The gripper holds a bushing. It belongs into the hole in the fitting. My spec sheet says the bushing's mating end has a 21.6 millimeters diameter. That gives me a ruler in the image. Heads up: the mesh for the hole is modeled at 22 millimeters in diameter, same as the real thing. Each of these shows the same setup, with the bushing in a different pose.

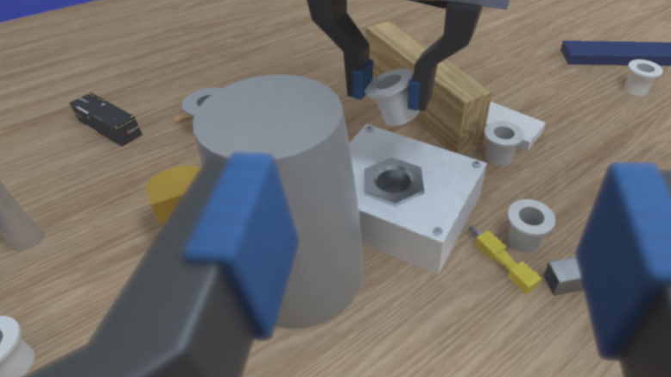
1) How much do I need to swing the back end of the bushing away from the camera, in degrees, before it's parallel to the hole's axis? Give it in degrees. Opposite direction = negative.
-7
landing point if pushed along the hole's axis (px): (400, 163)
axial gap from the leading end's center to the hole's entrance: 0.0386 m

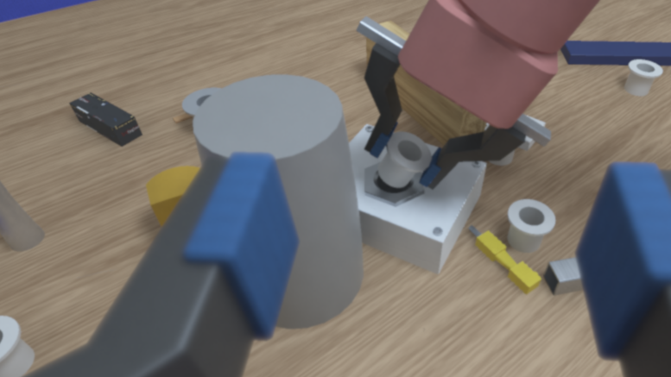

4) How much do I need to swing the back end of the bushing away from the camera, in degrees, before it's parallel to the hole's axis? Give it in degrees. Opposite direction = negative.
7
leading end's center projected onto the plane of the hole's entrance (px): (393, 178)
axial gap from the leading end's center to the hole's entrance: 0.0047 m

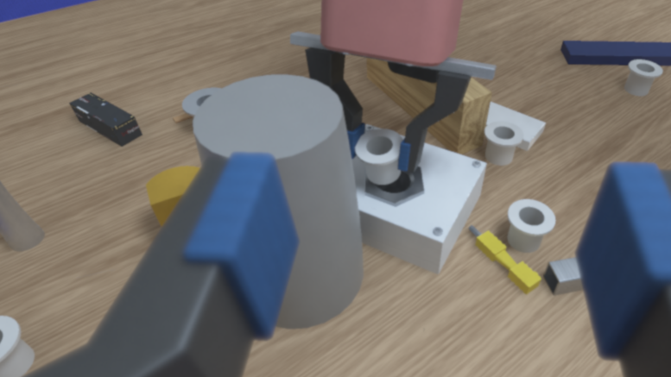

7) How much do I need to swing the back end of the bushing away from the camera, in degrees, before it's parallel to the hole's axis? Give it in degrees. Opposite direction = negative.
5
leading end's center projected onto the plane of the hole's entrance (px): (383, 176)
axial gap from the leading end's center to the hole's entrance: 0.0041 m
